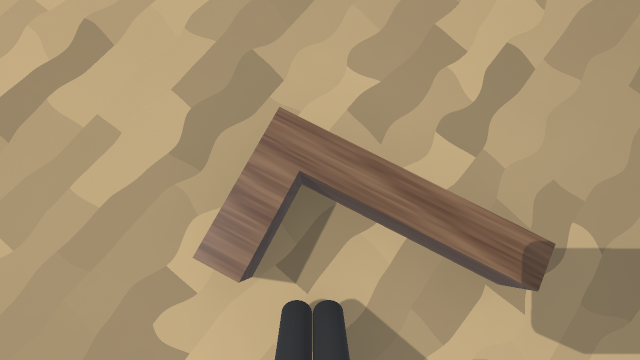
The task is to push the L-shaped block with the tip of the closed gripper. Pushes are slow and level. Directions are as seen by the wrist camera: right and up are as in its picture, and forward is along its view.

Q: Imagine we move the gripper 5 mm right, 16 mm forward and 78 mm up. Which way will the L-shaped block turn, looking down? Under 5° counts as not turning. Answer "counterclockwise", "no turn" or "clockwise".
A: clockwise
